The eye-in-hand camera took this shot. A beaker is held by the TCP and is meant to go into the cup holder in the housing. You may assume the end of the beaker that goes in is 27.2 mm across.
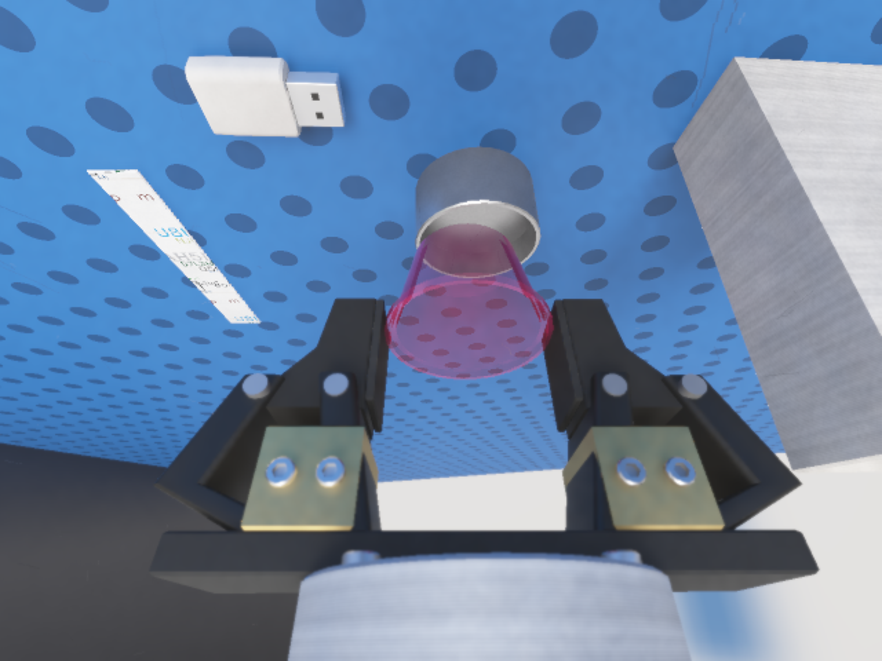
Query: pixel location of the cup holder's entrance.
(477, 245)
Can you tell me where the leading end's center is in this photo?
(464, 263)
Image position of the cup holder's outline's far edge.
(478, 276)
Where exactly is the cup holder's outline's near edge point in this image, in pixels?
(475, 205)
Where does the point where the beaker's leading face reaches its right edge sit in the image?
(515, 259)
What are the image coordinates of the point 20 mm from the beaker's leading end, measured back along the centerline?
(467, 321)
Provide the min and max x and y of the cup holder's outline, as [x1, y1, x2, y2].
[419, 205, 536, 276]
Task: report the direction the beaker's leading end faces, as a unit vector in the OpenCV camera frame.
[0.00, -0.79, 0.61]
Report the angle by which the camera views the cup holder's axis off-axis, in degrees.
53°
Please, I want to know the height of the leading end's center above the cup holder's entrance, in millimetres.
16 mm
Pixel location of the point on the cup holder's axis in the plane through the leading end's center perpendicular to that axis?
(480, 288)
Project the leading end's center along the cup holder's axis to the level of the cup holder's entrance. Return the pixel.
(461, 217)
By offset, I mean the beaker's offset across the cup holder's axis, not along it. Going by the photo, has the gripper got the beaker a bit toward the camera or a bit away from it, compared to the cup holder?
A bit toward the camera, 14 mm.
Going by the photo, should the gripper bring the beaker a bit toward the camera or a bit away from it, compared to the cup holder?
A bit away from the camera, 14 mm.
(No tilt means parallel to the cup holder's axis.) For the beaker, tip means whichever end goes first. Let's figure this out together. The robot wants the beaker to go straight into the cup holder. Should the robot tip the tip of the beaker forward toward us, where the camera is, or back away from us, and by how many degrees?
Forward toward us, 11 degrees.
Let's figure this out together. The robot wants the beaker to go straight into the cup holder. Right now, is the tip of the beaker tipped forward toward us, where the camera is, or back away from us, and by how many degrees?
Back away from us, 11 degrees.
